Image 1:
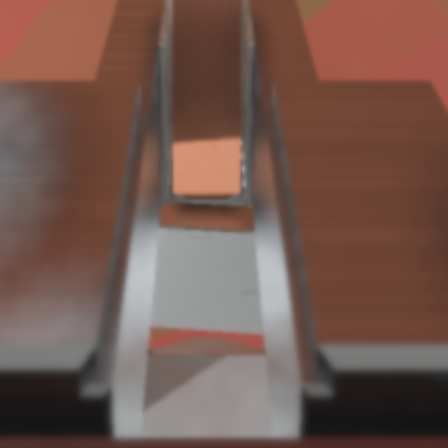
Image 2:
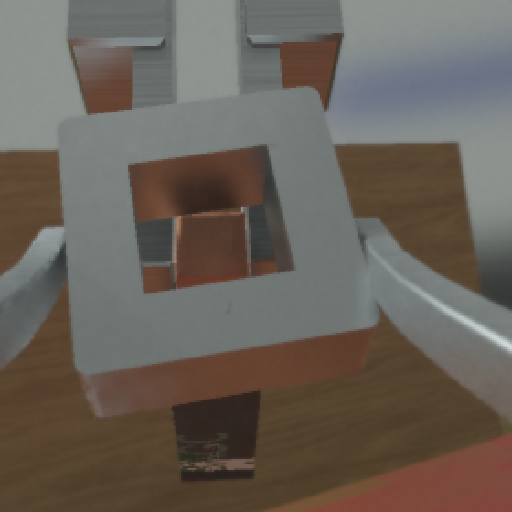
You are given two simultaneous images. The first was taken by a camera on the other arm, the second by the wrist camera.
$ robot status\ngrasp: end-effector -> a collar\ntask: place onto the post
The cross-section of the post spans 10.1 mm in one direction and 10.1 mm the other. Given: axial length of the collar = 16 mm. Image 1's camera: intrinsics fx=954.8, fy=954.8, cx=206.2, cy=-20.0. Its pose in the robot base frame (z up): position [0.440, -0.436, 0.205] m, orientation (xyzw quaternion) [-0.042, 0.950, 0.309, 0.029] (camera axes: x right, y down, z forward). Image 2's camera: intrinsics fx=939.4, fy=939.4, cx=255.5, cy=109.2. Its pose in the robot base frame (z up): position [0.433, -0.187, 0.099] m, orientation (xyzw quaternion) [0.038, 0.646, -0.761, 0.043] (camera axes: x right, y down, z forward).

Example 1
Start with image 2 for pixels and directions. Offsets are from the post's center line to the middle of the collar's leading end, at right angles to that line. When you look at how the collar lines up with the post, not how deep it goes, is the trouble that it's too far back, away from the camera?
No

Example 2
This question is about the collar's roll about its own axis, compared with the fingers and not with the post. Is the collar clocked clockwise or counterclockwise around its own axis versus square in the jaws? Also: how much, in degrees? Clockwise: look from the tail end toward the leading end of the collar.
8° counterclockwise

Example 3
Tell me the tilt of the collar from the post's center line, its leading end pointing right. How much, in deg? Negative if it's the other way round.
0

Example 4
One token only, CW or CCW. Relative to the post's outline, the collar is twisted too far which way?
CCW

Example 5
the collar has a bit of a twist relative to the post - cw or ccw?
ccw
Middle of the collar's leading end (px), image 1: (205, 180)
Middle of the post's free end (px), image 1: (206, 191)
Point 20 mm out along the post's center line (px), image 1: (206, 309)
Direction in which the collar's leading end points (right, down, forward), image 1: [0.00, -0.98, -0.18]
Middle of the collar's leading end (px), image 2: (210, 270)
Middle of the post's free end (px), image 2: (211, 237)
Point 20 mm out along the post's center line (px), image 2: (209, 164)
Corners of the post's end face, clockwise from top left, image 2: (189, 219), (231, 218), (233, 256), (190, 257)
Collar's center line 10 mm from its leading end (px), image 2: (209, 236)
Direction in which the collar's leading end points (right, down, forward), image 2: [-0.03, 0.58, 0.81]
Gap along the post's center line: 0.4 mm
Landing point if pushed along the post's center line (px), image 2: (210, 271)
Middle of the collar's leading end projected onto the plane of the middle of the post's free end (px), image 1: (205, 177)
